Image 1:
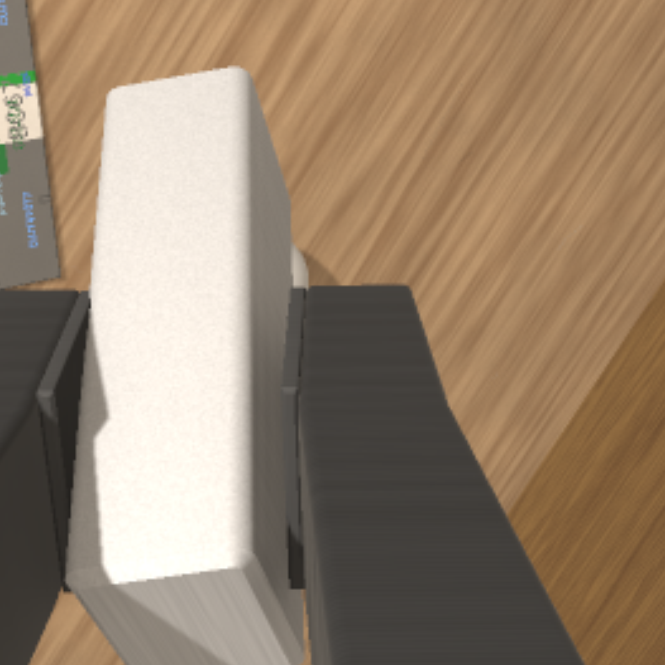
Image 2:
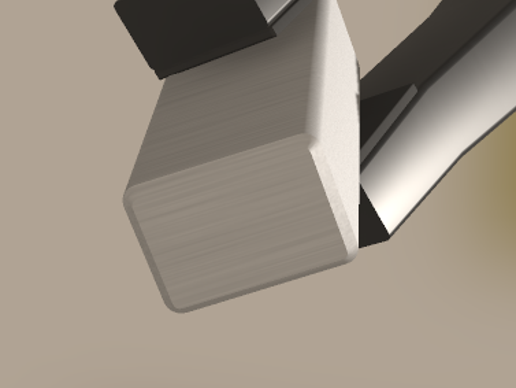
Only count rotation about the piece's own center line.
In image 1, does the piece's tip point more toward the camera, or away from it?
Away

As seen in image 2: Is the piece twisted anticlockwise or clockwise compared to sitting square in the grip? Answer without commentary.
Clockwise

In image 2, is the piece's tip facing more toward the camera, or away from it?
Toward
